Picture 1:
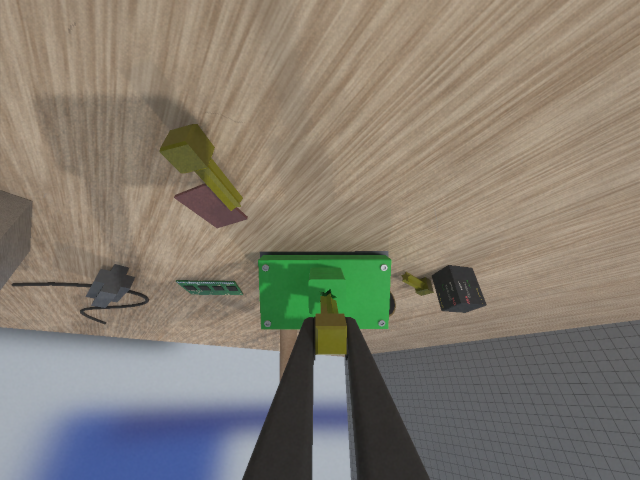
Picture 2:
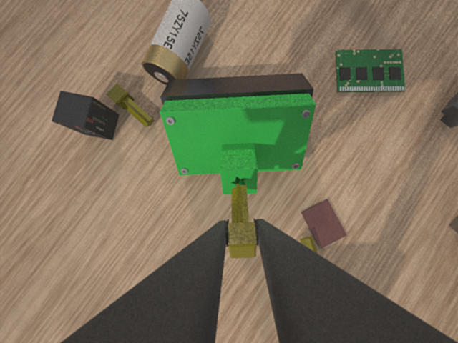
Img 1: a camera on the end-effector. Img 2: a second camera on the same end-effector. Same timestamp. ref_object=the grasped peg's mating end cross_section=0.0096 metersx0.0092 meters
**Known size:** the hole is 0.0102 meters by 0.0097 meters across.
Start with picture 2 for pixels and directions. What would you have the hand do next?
It's lined up and straight, so slide it straight in.
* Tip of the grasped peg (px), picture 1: [327, 300]
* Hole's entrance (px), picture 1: [327, 297]
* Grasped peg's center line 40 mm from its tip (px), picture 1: [331, 339]
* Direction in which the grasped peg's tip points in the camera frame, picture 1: [0.00, -0.15, 0.99]
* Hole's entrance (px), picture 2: [239, 182]
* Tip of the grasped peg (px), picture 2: [239, 188]
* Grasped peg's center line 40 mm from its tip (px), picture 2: [242, 249]
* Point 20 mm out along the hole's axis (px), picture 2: [240, 207]
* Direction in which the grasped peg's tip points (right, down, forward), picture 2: [-0.02, -0.69, 0.73]
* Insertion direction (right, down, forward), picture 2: [-0.02, -0.69, 0.73]
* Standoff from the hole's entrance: 5.0 mm
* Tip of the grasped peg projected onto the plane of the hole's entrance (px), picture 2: [239, 182]
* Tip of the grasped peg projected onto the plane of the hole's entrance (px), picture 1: [327, 297]
